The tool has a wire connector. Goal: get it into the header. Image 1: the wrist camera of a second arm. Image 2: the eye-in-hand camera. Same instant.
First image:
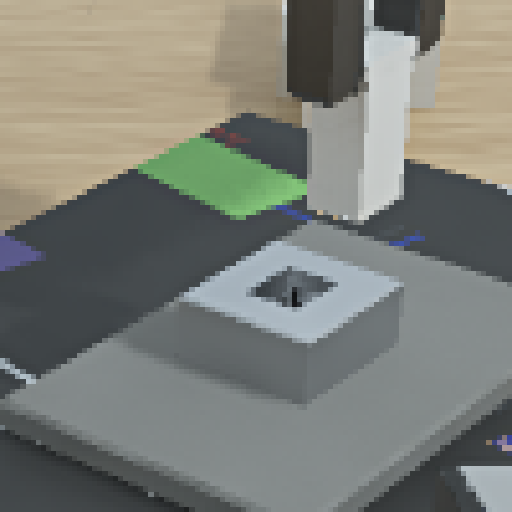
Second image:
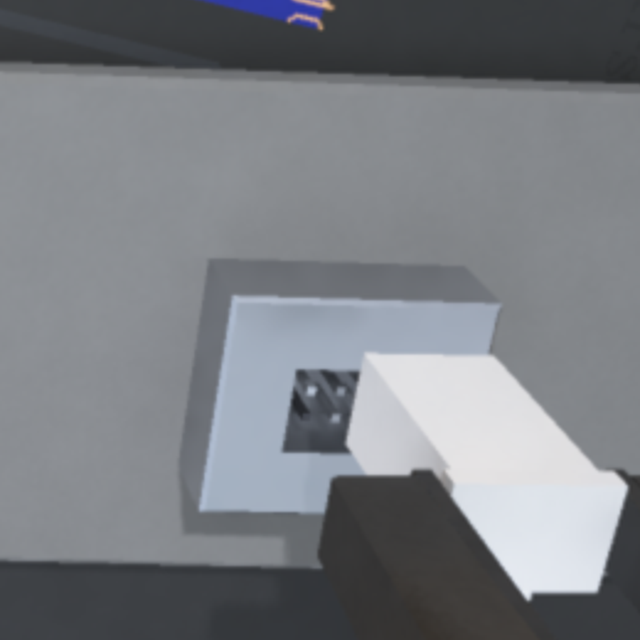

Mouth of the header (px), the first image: [292, 288]
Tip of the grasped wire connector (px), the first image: [354, 203]
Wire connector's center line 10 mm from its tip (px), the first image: [359, 127]
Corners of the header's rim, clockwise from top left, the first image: [245, 292], [288, 266], [338, 283], [295, 310]
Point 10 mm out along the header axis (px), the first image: [297, 216]
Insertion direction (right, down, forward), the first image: [0.00, 0.84, 0.54]
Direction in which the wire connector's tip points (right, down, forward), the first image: [0.03, 0.84, 0.54]
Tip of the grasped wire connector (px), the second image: [417, 398]
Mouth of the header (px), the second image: [347, 412]
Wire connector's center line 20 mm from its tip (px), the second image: [524, 535]
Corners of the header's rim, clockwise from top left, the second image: [296, 368], [415, 372], [397, 455], [281, 452]
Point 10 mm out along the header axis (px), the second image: [384, 467]
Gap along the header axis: 14.0 mm
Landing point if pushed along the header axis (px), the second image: [361, 326]
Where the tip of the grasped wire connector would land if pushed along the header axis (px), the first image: [344, 305]

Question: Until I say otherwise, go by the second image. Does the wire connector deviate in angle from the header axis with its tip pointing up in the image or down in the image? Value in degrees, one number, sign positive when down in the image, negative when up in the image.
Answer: -1

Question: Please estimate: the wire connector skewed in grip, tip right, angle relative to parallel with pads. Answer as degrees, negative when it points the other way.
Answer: 0

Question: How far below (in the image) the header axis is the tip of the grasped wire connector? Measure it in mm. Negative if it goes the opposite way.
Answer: -7.8

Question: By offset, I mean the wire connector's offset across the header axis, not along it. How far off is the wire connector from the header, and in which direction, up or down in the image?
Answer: 7.8 mm up

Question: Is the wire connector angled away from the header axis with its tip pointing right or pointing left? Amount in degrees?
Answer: Left, 1 degree

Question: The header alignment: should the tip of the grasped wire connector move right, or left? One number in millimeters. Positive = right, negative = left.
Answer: -0.1

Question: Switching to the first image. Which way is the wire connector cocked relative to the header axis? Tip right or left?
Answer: Right

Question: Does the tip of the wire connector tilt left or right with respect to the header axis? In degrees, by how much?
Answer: Right, 2 degrees
